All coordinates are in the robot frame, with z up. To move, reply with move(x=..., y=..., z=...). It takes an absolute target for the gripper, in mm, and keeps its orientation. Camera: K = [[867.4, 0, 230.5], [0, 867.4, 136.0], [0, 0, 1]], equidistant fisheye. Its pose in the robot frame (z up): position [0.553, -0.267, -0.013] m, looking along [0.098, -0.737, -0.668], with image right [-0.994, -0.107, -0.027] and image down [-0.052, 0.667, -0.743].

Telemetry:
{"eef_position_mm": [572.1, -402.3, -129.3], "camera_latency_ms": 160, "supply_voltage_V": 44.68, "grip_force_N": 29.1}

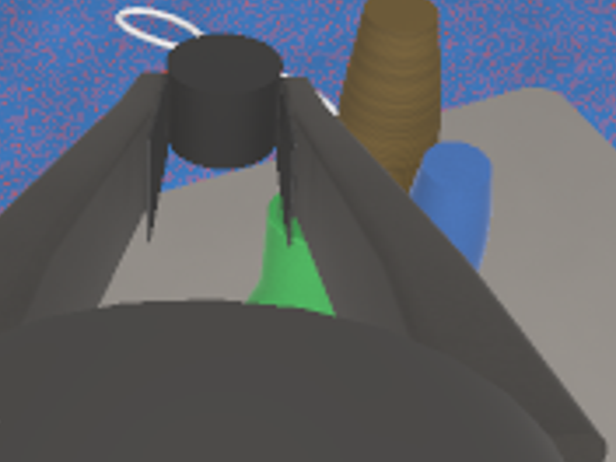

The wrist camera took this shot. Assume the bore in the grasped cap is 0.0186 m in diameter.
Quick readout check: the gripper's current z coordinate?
-129.3
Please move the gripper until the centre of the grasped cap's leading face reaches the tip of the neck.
move(x=552.6, y=-384.7, z=-131.6)
